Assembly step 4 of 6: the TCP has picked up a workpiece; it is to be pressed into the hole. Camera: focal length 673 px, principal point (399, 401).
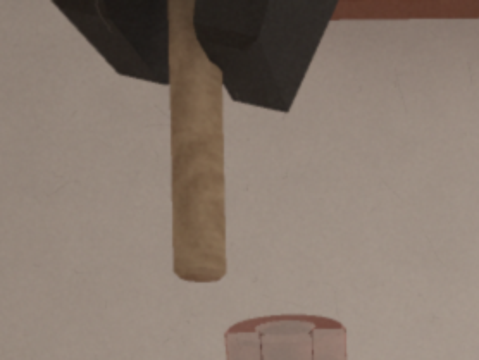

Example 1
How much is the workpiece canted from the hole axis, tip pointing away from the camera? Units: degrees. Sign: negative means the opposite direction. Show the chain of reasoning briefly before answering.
If it were straight, the workpiece would be seen about 80° from end-on
It's seen about 102° from end-on
Its tail end leans 102 - 80 = 22° further from the camera, so its tip points nearer to the camera
Answer: -22
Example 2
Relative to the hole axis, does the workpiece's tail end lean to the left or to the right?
right
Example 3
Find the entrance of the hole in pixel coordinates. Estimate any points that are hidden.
(285, 327)
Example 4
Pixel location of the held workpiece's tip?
(200, 278)
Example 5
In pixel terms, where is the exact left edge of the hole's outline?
(259, 329)
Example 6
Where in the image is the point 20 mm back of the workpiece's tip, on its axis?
(196, 78)
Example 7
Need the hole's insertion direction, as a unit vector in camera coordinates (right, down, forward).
[0.00, 0.94, 0.35]
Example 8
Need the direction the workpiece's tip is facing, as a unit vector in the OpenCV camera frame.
[0.03, 1.00, -0.02]
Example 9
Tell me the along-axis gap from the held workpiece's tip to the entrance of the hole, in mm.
5.0 mm
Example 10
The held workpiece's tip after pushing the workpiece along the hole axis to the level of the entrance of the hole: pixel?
(205, 328)
